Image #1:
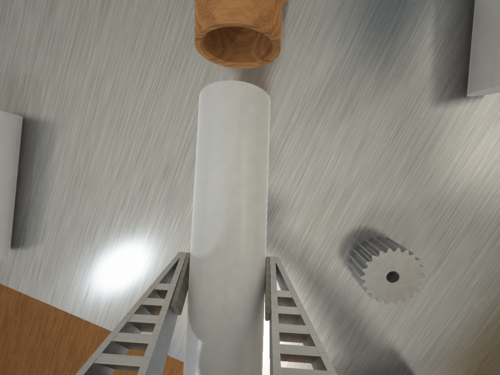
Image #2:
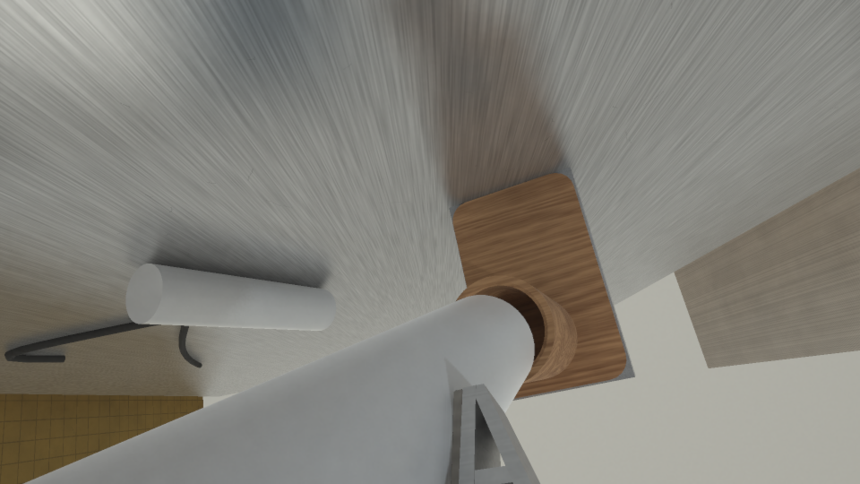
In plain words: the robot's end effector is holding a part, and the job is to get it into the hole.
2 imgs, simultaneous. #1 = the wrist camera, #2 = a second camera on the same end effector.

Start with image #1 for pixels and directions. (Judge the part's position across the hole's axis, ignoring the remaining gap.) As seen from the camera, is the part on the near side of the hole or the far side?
near
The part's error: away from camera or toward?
Toward the camera.
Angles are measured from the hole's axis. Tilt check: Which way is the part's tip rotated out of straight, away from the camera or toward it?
The tip is rotated 13° away from the camera.
